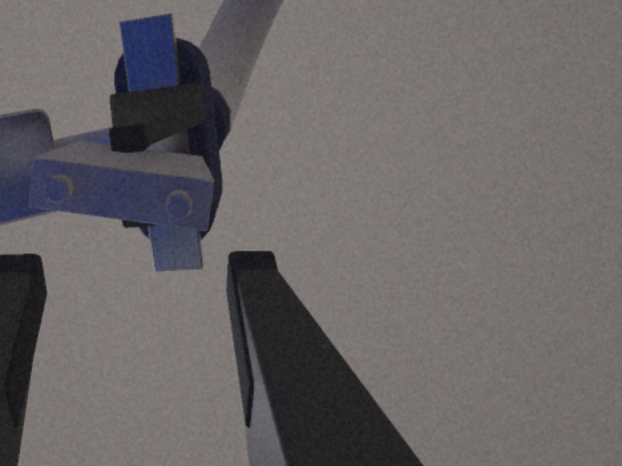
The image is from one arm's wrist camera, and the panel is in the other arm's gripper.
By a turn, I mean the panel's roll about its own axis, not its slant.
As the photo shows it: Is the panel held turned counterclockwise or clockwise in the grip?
Clockwise

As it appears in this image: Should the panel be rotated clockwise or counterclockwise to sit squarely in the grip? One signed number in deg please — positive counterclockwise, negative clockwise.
+14.7

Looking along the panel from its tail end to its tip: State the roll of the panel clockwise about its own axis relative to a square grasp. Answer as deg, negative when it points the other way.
-14.7

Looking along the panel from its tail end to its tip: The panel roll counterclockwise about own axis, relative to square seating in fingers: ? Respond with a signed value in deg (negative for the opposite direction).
+14.7
